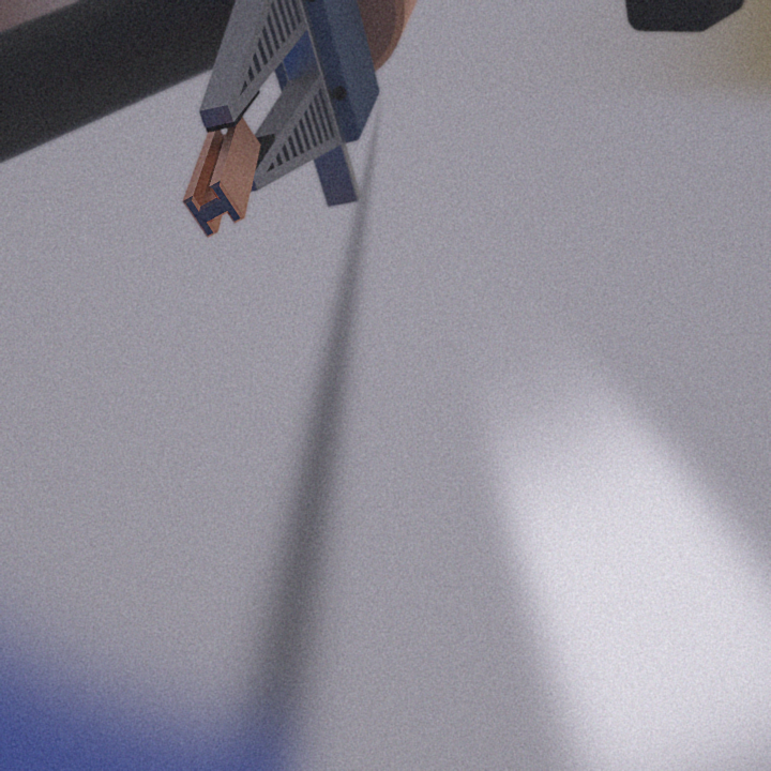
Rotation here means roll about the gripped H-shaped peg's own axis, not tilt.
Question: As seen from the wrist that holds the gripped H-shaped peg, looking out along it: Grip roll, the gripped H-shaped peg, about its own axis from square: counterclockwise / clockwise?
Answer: Clockwise
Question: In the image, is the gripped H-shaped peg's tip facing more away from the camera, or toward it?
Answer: Toward
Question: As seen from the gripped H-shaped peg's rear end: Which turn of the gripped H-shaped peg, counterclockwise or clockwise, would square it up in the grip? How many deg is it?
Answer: 13° counterclockwise
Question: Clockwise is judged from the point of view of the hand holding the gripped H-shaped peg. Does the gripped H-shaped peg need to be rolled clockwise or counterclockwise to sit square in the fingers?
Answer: Counterclockwise
